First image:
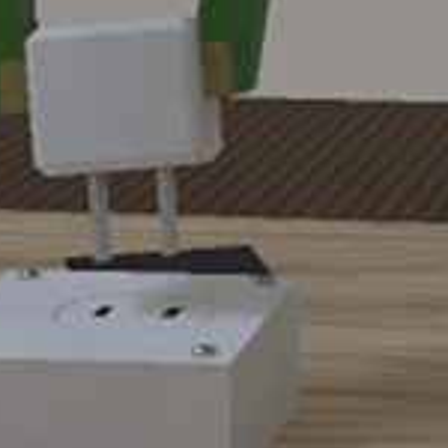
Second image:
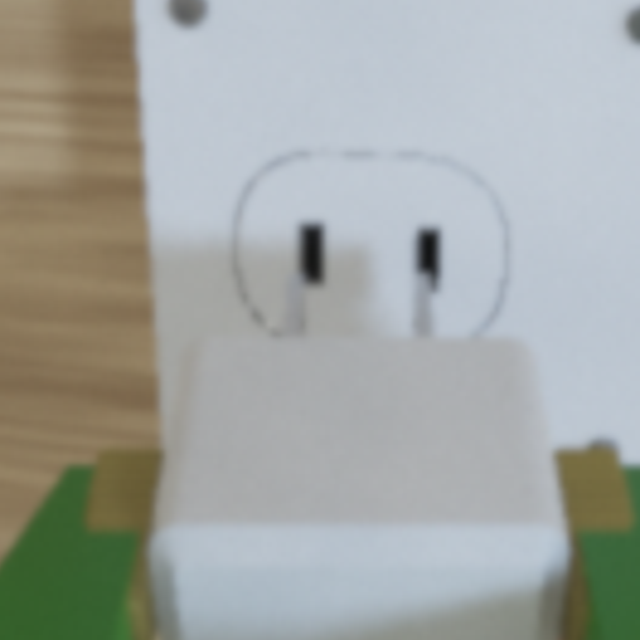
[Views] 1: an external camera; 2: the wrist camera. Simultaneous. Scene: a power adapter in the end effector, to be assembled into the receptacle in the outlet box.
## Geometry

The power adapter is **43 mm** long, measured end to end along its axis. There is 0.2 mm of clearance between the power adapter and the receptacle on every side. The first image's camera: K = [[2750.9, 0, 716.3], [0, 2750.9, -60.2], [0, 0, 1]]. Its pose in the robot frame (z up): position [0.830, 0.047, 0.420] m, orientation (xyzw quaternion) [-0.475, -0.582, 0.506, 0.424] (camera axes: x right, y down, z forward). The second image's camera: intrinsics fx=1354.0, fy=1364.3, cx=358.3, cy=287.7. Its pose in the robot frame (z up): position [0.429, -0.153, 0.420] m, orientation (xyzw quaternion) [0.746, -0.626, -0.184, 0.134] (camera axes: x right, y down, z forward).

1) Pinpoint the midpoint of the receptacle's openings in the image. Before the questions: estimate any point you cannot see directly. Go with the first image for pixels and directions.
[138, 311]

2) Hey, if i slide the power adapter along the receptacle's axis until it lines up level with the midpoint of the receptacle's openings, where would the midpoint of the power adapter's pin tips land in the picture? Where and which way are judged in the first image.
[138, 311]

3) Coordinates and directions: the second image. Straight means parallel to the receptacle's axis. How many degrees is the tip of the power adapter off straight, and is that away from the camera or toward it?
8°, toward the camera

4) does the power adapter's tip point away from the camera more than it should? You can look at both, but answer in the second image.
no

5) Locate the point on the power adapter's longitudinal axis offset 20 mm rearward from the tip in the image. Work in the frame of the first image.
[129, 148]

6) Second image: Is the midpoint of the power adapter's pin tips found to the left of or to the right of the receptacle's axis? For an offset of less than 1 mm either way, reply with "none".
none

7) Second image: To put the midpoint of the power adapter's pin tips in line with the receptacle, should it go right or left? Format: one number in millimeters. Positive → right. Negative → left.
0.1

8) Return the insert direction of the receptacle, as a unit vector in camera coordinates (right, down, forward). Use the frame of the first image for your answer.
[-0.01, 0.99, 0.13]

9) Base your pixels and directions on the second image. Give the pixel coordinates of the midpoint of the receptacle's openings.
[369, 257]

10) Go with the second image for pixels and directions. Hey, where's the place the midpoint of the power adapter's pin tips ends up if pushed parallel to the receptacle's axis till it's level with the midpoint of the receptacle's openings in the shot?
[368, 256]

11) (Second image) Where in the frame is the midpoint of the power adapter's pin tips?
[358, 297]

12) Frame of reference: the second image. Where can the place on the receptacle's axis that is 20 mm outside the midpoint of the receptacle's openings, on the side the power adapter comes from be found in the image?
[348, 343]

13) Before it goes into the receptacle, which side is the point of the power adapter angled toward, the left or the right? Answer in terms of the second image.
It's angled toward the left.

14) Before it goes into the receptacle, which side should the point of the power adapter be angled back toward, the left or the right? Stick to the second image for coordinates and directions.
It should be angled back toward the right.

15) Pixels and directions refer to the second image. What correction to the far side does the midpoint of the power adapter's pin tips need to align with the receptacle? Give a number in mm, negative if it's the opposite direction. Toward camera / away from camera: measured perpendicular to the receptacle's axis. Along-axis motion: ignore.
0.1

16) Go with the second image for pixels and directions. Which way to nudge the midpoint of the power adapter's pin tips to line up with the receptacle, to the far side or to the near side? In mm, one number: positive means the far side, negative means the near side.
0.1

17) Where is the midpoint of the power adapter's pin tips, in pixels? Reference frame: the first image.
[137, 257]

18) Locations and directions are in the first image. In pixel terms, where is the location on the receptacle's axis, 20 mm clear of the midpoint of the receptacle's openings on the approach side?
[136, 204]

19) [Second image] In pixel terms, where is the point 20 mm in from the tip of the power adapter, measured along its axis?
[358, 428]

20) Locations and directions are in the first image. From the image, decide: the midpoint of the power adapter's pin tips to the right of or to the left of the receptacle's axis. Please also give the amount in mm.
0.0 mm
